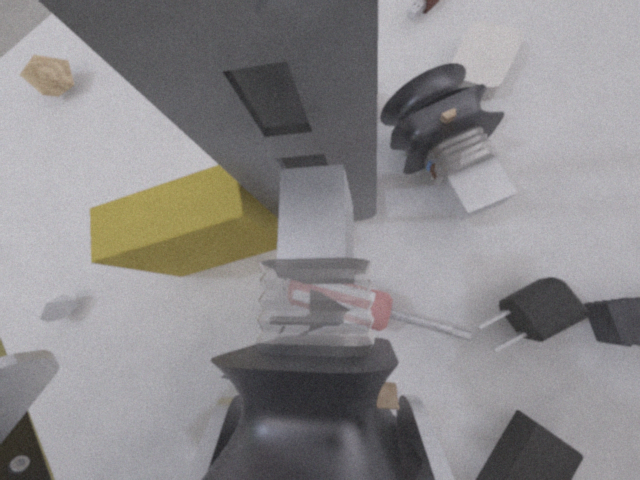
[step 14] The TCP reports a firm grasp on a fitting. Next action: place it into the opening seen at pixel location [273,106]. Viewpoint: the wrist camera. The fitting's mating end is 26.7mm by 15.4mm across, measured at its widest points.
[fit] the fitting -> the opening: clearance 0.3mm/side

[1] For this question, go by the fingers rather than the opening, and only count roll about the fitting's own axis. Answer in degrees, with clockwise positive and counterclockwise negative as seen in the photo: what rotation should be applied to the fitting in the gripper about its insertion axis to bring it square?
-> +11°

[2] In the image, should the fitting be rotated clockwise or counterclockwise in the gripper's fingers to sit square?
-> clockwise

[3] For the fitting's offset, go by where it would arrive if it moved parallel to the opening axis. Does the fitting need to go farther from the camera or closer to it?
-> Closer to the camera, by 5 mm.

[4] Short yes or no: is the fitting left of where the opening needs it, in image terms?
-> No

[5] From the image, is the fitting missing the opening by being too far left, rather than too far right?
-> No
